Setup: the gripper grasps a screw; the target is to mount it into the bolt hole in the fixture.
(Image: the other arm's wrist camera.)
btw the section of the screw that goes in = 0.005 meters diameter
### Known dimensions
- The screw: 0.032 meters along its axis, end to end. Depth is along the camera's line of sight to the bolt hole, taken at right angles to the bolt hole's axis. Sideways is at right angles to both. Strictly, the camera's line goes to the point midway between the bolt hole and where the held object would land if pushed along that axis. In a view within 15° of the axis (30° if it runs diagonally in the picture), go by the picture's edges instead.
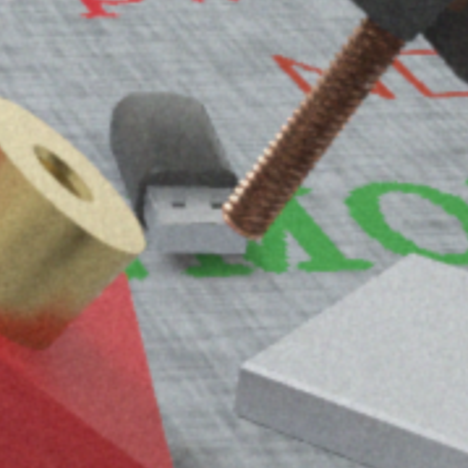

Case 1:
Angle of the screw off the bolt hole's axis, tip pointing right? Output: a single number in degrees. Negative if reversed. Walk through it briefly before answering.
Tip at [241, 224]
20 mm back along its center line: [362, 61]
If it were straight, that would be at [390, 73]
The difference has a component of 29.5 px left
At about 10.68 px/mm, that's 29.5 / 10.68 = 2.8 mm
Its tail end leans asin(2.8 / 20) = 8° that way, so its tip points right
Final answer: 8
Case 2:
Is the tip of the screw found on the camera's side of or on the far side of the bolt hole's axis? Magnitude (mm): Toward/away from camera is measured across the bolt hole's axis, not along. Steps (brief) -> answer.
Tip at [241, 224], bolt hole at [63, 173]
Gap along the axis ≈ 8.7 mm
Pushed straight in, it lands at [178, 287]
Its miss has a component of 1.8 px towards the camera
Scale that way ≈ 2.51 px/mm
Offset = 1.8 / 2.51 = 0.7 mm
Final answer: 0.7 mm to the camera's side
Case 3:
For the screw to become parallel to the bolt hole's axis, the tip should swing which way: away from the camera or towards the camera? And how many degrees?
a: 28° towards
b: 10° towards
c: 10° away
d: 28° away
b
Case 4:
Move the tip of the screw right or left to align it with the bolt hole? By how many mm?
16.1 mm left
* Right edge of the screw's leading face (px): [261, 239]
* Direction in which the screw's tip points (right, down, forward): [-0.47, 0.67, 0.58]
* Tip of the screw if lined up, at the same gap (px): [123, 109]
